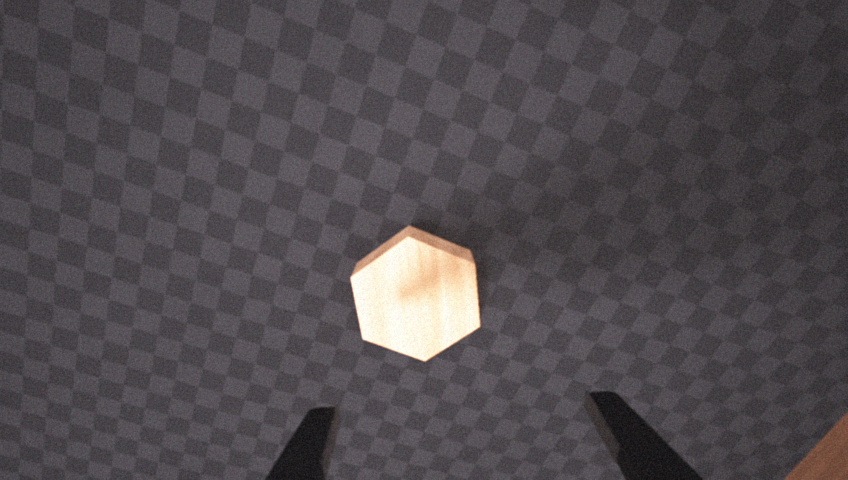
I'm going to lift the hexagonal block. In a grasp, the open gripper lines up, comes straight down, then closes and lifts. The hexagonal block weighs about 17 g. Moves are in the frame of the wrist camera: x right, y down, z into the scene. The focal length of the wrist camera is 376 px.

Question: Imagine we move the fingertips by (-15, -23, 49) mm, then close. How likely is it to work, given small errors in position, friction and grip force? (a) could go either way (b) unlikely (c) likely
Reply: c

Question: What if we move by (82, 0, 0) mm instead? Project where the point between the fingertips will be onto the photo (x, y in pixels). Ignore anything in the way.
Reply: (756, 405)

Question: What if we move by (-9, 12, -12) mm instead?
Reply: (428, 477)

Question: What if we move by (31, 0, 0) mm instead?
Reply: (572, 405)

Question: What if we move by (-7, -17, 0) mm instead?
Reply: (437, 344)

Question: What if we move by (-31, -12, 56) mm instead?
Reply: (376, 320)

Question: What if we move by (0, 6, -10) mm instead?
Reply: (465, 448)
